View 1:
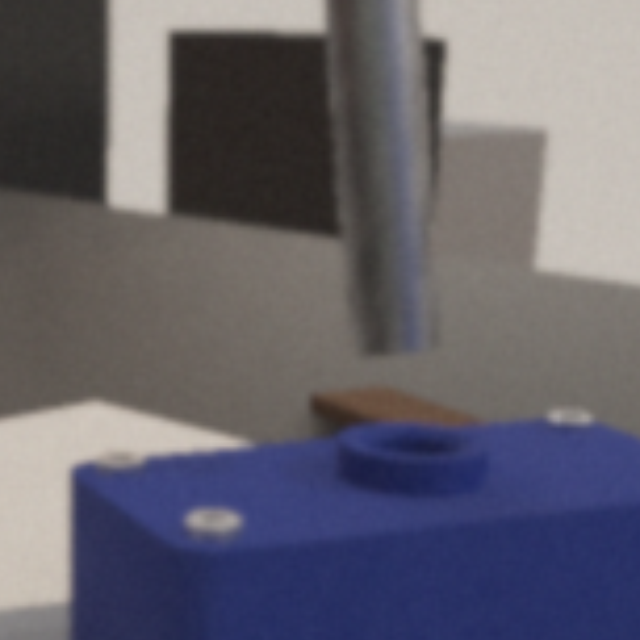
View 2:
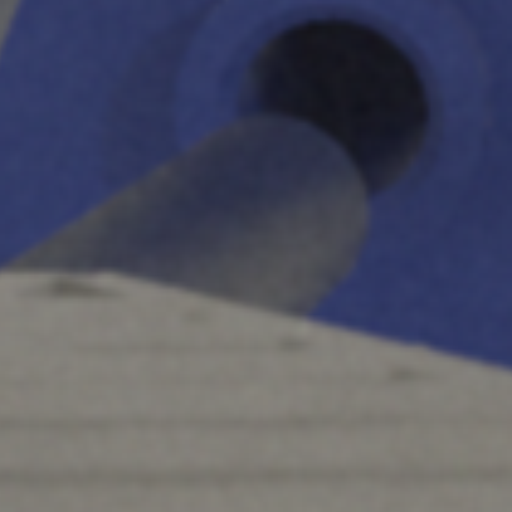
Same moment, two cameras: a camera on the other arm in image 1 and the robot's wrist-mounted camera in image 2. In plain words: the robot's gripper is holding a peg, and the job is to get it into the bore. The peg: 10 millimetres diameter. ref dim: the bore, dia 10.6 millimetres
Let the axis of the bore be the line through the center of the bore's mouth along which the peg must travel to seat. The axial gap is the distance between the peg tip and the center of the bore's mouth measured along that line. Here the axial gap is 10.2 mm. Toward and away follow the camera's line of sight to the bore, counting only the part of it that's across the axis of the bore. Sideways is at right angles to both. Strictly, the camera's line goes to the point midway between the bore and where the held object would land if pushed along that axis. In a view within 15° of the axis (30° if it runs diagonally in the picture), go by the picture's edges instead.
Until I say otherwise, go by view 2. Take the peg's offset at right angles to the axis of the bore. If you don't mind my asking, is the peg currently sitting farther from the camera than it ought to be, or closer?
farther
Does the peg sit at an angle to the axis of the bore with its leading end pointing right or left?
Right
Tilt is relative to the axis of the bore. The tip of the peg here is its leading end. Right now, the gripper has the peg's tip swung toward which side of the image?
Right
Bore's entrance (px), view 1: (414, 440)
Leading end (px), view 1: (395, 351)
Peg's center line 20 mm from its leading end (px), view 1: (382, 162)
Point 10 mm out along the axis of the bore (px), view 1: (420, 352)
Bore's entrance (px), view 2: (330, 116)
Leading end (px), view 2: (273, 210)
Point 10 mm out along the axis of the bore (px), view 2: (304, 161)
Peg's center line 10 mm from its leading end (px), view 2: (203, 265)
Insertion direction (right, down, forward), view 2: [-0.02, -0.20, 0.98]
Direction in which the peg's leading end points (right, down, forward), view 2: [0.15, -0.19, 0.97]
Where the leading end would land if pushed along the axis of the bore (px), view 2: (302, 159)
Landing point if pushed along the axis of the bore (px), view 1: (389, 441)
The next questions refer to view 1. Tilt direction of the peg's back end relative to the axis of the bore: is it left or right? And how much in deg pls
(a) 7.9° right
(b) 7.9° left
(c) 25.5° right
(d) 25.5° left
b
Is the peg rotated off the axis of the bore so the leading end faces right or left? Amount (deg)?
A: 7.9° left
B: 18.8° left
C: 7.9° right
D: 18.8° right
C
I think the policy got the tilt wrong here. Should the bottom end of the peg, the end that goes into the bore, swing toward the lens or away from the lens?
away
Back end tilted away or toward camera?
away
